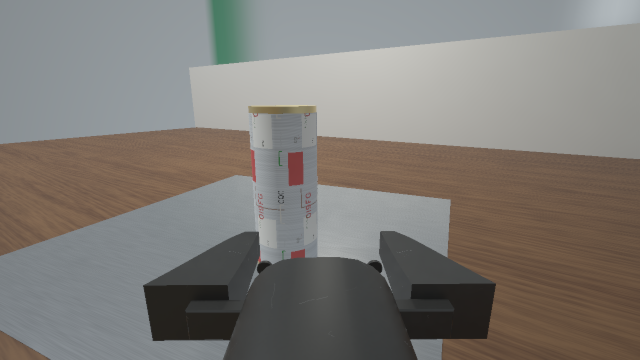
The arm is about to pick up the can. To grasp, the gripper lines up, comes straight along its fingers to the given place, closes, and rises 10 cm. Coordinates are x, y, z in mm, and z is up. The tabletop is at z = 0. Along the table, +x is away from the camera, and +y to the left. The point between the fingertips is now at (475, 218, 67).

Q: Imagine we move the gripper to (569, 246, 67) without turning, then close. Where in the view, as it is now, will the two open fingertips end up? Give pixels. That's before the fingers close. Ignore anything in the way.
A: (247, 190) and (323, 190)

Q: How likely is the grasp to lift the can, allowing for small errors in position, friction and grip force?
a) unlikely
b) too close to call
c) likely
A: c
